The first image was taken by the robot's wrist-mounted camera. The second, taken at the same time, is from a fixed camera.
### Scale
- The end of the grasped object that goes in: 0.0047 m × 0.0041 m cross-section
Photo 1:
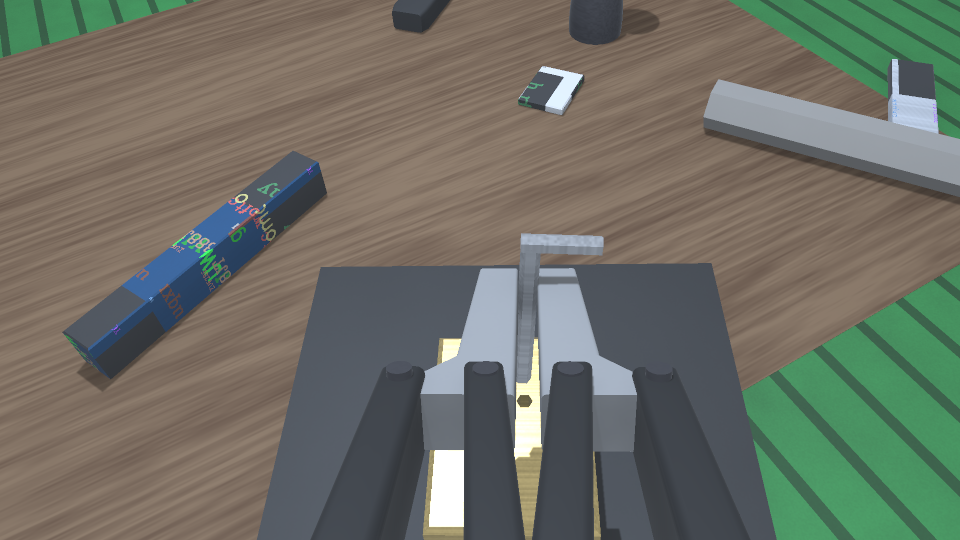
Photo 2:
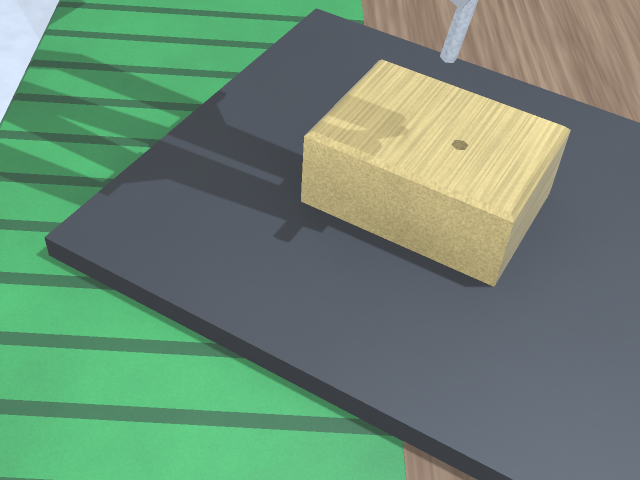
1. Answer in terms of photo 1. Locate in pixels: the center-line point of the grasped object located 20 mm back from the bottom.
[525, 324]
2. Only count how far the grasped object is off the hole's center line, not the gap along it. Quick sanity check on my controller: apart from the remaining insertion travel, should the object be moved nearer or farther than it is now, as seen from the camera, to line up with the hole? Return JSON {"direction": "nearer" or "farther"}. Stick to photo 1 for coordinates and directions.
{"direction": "farther"}
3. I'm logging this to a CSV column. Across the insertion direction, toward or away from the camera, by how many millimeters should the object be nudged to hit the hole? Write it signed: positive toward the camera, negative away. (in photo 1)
-8.5
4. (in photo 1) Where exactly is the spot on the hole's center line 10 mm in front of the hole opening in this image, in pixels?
[524, 382]
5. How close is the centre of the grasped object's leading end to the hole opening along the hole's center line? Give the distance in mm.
25.6 mm
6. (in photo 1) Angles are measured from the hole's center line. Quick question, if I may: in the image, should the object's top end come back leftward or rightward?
It should come back 3° leftward.
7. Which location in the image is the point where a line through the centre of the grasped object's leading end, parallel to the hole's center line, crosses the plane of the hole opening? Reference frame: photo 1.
[522, 426]
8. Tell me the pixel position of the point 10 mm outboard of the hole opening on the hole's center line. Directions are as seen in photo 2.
[466, 116]
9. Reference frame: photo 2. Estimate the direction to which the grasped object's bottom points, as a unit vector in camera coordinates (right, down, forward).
[-0.16, 0.60, 0.79]
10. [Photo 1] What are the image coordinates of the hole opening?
[524, 401]
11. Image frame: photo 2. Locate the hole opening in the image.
[459, 144]
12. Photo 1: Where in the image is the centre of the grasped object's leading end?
[522, 378]
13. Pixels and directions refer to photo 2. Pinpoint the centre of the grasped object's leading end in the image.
[447, 58]
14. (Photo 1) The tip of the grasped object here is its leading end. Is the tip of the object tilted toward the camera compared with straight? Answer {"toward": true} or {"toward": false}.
{"toward": true}
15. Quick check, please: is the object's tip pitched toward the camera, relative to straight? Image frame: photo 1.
Yes
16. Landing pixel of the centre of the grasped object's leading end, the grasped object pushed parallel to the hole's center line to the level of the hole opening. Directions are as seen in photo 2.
[433, 133]
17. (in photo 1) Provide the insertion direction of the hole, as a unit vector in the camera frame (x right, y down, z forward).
[0.04, 0.66, 0.75]
